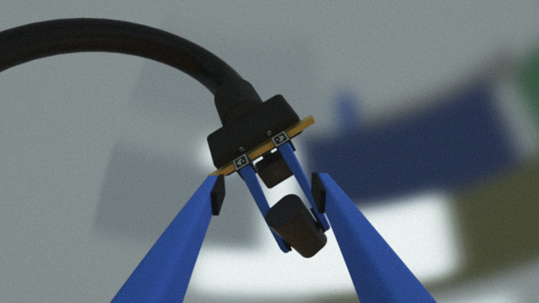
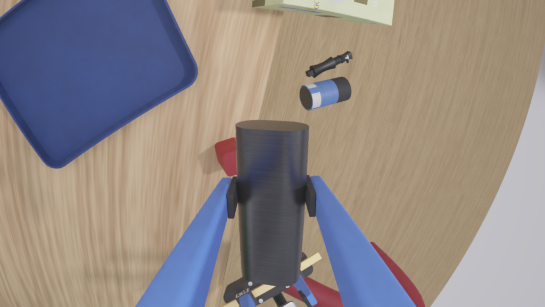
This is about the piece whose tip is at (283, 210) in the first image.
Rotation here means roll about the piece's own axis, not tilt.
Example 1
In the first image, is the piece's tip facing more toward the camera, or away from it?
toward

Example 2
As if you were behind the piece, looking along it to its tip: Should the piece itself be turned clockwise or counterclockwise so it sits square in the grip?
counterclockwise
